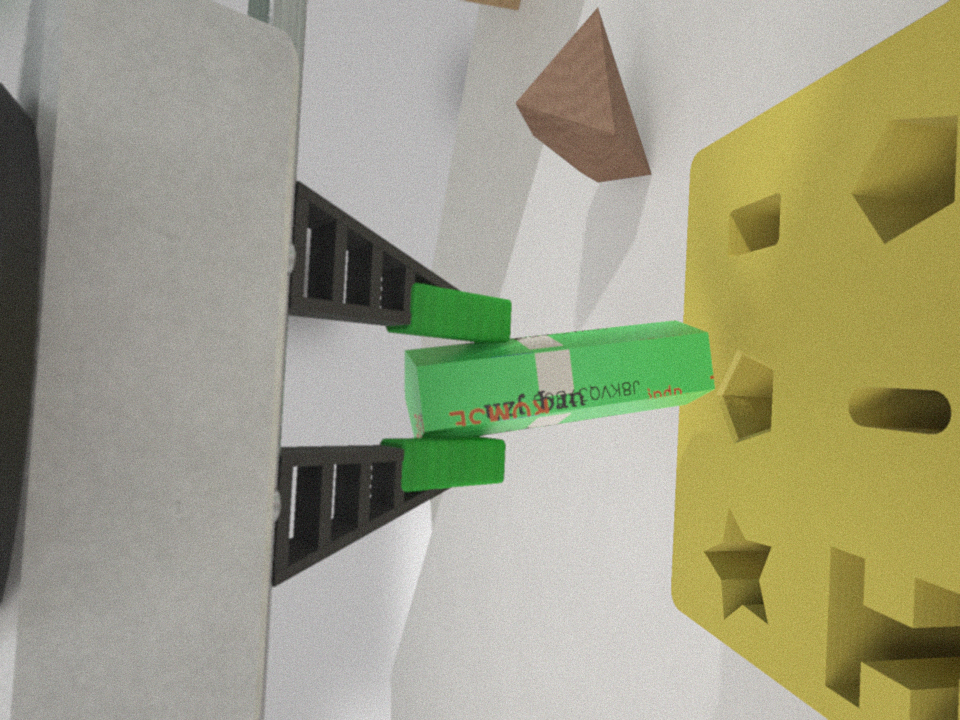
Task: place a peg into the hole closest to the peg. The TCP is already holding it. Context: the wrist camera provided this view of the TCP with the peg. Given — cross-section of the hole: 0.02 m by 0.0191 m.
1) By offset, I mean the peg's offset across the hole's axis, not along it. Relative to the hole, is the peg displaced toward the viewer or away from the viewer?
Away from the viewer
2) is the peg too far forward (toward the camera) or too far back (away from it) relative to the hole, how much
too far back, 1 mm
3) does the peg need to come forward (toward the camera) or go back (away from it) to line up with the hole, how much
forward, 1 mm
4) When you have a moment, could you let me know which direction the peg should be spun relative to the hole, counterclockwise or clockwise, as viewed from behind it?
Clockwise
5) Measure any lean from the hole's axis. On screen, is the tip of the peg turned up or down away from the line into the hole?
up
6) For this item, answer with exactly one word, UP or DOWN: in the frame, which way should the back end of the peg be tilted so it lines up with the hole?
UP
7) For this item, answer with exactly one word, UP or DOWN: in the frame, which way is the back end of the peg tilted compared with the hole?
DOWN
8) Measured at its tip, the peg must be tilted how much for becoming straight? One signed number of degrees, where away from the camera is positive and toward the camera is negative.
-3.8°
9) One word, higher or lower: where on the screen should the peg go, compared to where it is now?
lower
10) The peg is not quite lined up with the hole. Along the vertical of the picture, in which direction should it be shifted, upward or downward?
Downward
